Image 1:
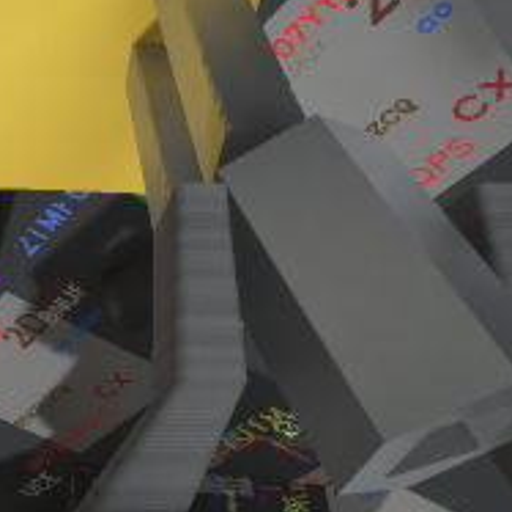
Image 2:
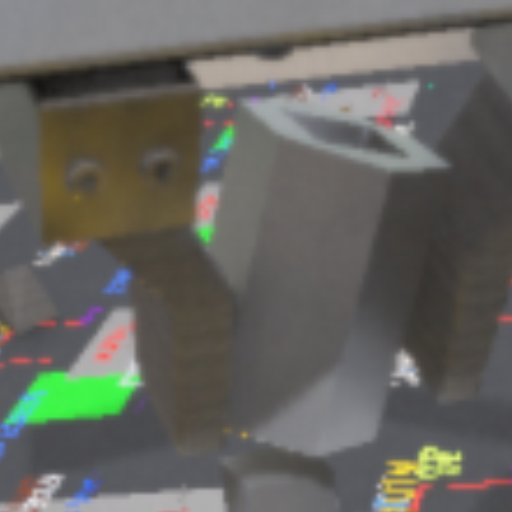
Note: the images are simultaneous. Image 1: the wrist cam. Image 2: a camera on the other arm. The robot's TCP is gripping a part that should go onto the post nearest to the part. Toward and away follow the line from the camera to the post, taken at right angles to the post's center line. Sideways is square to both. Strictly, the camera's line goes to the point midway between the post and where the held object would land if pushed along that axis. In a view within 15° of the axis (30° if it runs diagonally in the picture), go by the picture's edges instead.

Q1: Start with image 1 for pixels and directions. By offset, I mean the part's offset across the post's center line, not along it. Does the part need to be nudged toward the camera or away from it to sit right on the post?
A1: Away from it

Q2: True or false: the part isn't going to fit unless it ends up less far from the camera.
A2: False

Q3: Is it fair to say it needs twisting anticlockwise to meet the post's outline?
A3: No

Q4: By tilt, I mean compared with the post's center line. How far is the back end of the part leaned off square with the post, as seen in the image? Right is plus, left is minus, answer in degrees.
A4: 11°

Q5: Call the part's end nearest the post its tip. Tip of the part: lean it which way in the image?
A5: Right

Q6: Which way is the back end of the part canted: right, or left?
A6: It's canted right.

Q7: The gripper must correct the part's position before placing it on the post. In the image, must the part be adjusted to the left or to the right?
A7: To the left

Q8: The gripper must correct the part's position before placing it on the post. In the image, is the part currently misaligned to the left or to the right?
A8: To the right

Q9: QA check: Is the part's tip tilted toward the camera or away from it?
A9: The tip is tilted 15° toward the camera.

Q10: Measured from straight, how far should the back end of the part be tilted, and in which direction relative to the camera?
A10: 15°, toward the camera

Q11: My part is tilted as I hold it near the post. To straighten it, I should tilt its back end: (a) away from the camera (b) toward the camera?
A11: b
